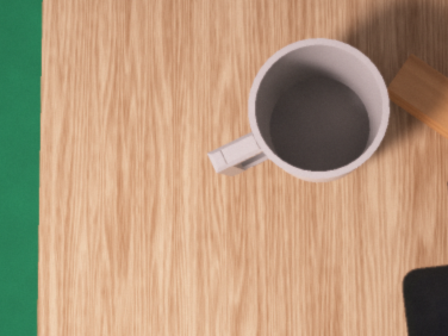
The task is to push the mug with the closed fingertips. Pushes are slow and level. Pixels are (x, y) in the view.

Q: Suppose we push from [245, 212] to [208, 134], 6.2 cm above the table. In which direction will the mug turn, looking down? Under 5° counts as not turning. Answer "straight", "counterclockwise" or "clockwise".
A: clockwise
